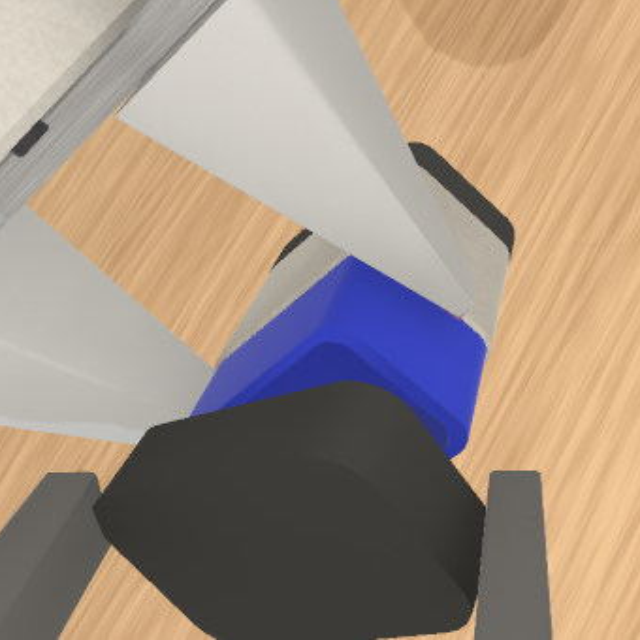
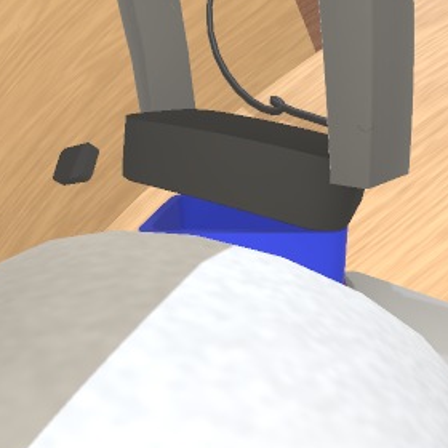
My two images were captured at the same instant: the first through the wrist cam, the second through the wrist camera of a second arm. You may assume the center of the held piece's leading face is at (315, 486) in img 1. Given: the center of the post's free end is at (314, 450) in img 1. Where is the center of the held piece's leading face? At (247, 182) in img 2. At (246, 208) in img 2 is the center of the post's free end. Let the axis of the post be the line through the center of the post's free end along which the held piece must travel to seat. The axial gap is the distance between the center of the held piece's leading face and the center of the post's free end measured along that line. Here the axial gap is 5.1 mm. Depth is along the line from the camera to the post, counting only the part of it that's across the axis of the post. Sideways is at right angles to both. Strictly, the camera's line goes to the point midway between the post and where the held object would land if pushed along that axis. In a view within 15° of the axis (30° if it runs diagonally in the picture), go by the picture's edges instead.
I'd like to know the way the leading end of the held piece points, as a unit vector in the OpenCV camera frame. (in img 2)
[-0.19, 0.85, 0.50]
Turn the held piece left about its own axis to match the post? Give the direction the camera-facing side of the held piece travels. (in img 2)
No
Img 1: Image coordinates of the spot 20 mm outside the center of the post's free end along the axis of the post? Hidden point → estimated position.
(267, 565)
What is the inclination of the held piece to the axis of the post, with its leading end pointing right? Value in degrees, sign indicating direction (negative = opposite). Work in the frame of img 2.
-11
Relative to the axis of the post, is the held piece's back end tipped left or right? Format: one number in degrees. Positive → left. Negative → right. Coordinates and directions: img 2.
-11
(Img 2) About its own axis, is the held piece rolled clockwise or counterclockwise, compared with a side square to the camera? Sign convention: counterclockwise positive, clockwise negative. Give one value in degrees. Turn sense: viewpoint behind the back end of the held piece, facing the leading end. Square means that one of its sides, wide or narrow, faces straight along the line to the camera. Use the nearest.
-21
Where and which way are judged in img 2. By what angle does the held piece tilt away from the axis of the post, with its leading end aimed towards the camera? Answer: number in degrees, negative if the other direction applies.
-2
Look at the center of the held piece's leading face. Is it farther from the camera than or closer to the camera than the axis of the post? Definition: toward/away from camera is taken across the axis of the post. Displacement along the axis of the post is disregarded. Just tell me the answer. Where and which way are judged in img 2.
Farther
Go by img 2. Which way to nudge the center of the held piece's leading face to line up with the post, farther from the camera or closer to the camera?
Closer
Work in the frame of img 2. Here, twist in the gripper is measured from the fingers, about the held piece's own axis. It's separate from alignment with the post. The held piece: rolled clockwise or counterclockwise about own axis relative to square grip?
Counterclockwise
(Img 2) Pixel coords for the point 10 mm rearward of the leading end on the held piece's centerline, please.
(254, 137)
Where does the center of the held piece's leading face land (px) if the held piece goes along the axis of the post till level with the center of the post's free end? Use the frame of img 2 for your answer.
(248, 205)
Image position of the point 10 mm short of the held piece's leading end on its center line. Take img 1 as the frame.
(284, 549)
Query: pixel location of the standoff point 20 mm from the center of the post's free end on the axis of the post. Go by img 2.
(242, 114)
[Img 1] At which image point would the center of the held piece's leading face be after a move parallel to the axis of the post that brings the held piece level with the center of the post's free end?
(326, 459)
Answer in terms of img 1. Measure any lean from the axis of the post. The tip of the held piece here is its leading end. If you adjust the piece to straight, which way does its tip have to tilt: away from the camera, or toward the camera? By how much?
Away from the camera, 10 degrees
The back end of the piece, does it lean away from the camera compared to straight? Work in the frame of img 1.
Yes
